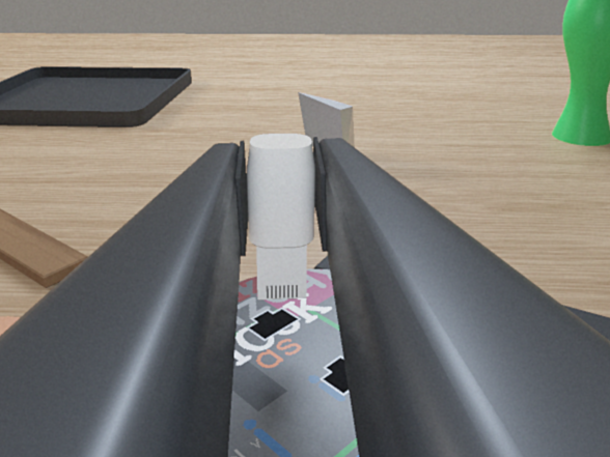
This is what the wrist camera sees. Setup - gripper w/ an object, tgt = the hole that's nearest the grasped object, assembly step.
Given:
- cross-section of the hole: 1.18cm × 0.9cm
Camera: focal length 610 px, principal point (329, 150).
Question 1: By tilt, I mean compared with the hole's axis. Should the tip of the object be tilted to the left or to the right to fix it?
The tip should be tilted to the right.
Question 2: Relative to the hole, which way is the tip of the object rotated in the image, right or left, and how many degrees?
Left, 2 degrees
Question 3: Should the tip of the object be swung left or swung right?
It should be swung right.
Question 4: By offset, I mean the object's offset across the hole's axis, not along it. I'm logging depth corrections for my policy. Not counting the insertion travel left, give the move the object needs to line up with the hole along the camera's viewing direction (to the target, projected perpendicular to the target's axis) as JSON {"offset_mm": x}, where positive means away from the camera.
{"offset_mm": 8.2}
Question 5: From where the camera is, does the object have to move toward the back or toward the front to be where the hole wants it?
back
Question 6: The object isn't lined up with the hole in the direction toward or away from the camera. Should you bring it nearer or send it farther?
Farther
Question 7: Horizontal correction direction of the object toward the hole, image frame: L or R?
L
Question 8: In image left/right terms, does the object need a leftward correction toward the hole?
Yes
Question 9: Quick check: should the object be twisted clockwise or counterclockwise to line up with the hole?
counterclockwise
